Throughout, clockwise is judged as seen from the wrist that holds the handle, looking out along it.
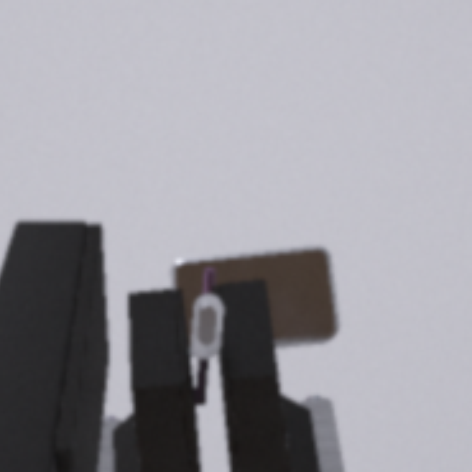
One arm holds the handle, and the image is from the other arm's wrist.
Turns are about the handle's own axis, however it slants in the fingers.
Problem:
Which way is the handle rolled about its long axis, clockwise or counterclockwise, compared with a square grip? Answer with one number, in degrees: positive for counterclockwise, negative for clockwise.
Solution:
10.1
